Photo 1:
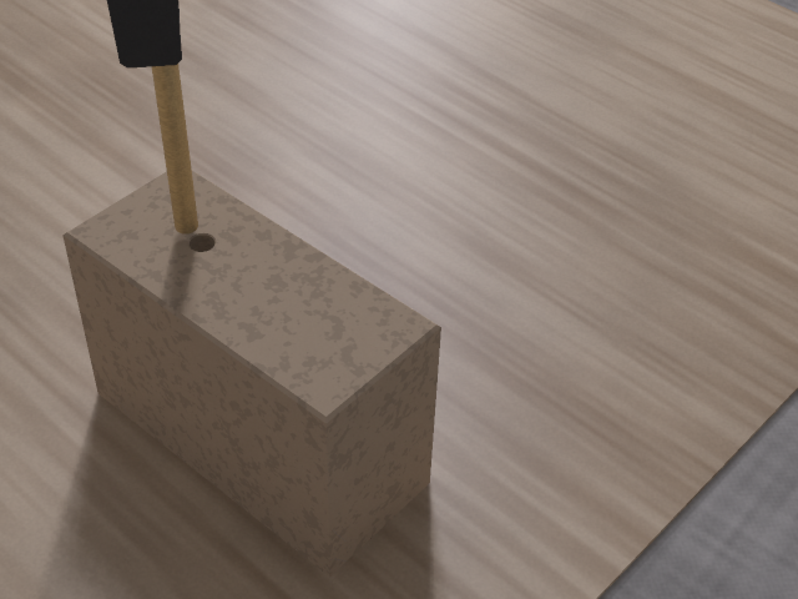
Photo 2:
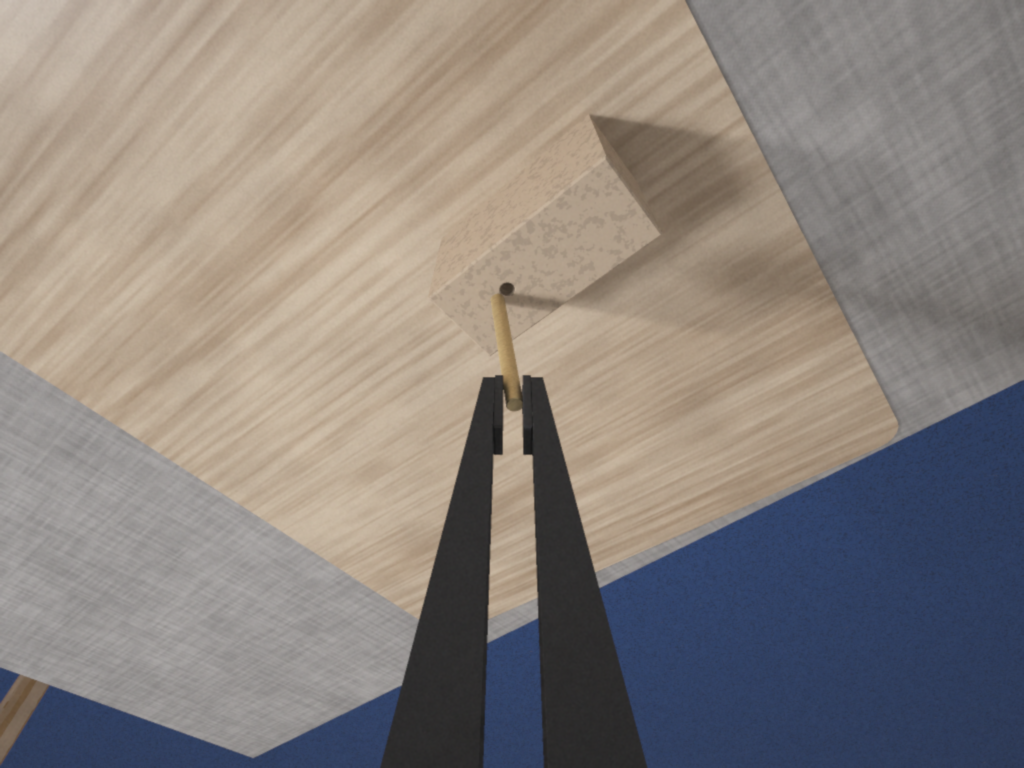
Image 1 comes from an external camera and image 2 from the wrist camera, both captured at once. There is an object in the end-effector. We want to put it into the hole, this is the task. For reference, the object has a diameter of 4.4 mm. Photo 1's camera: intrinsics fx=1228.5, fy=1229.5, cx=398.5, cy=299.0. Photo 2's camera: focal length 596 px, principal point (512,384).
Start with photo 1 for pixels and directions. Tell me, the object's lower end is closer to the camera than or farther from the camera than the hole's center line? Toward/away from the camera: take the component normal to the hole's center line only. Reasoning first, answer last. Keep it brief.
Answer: Photo 1: tip at (186,226), hole at (201,242)
Photo 2: tip at (497,299), hole at (507,289)
Let g be the gap along the axis, d the offset away from photo 1's camera, and s the offset to the right in photo 1
s ≈ -2.5 mm
In photo 1 it looks 3.3 mm out along the axis: 0.75 g + 0.67 d = 3.3
In photo 2 it looks -3.0 mm across the axis (right is positive): -1.0 d - 0.06 s = -3.0
Solving: g = 1.6 mm, d = 3.2 mm
=> Farther
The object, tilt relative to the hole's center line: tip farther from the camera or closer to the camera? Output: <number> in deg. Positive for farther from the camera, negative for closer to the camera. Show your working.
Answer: Tip at (186,226)
30 mm back along its center line: (170,105)
If it were straight, that would be at (170,94)
The difference has a component of 10.3 px closer to the camera
At about 3.44 px/mm, that's 10.3 / 3.44 = 3.0 mm
Its tail end leans asin(3.0 / 30) = 6° that way, so its tip points farther from the camera
=> 6
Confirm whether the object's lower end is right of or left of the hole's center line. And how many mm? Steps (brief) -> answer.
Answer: Tip at (186,226), hole at (201,242)
Gap along the axis ≈ 1.6 mm
Pushed straight in, it lands at (187,232)
Its miss has a component of 13.2 px left
Scale that way ≈ 5.37 px/mm
Offset = 13.2 / 5.37 = 2.5 mm
=> 2.5 mm left
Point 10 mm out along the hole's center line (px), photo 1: (197,201)
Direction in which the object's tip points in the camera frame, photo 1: [-0.04, 0.64, 0.77]
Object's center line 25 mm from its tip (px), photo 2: (504,343)
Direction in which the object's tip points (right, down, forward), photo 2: [-0.10, -0.60, 0.79]
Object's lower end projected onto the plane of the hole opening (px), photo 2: (497,297)
